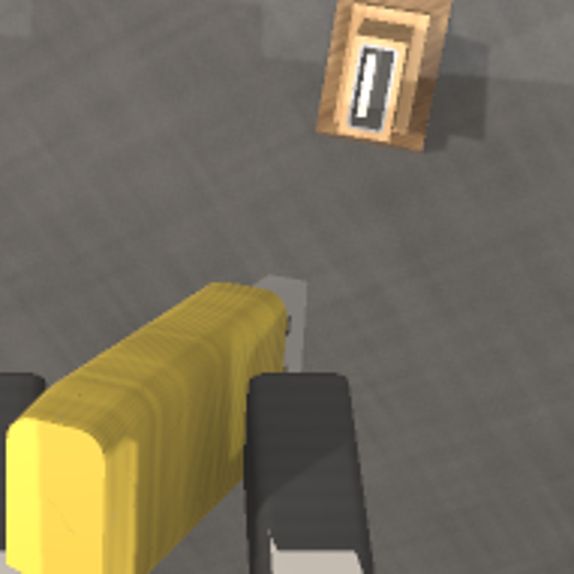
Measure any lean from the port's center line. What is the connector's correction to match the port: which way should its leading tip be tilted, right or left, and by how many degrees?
Left, 12 degrees

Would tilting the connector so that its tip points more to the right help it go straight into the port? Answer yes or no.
no

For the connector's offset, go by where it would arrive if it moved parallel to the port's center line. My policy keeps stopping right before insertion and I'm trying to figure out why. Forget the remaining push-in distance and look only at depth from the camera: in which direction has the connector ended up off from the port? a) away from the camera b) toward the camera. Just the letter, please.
a

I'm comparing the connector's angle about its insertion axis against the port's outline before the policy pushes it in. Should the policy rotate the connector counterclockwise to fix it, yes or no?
No.
